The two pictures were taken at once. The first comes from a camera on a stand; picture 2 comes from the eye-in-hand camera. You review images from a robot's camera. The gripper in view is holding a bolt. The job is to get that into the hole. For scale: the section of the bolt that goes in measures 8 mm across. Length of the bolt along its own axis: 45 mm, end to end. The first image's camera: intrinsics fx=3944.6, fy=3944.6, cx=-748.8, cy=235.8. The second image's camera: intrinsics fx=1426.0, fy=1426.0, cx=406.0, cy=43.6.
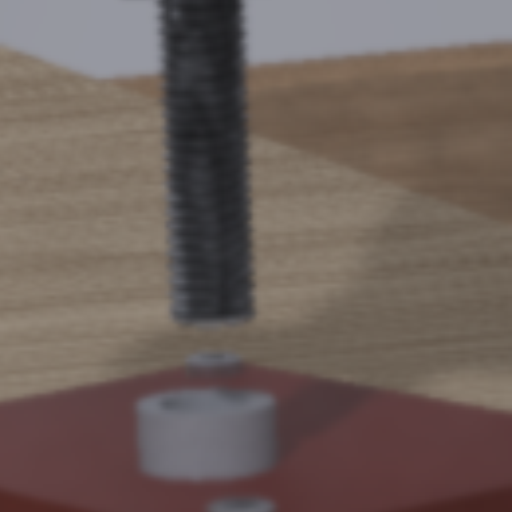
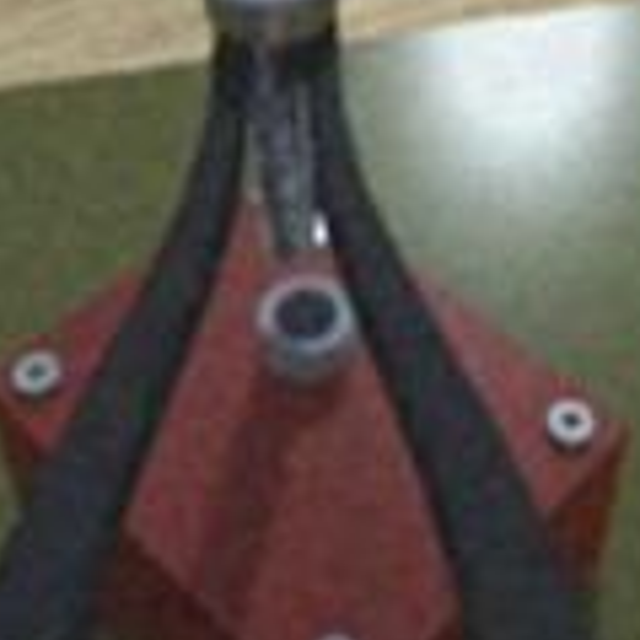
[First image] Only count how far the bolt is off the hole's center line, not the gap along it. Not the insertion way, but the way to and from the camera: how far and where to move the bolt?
5.0 mm farther from the camera
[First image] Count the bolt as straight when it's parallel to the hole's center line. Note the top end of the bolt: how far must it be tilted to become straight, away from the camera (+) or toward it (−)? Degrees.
4°
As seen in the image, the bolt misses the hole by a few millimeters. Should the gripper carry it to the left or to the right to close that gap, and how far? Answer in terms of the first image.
To the left, 1.0 mm
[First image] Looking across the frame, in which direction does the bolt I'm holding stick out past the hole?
To the right.
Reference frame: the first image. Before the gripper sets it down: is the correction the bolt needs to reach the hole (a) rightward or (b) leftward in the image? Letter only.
b
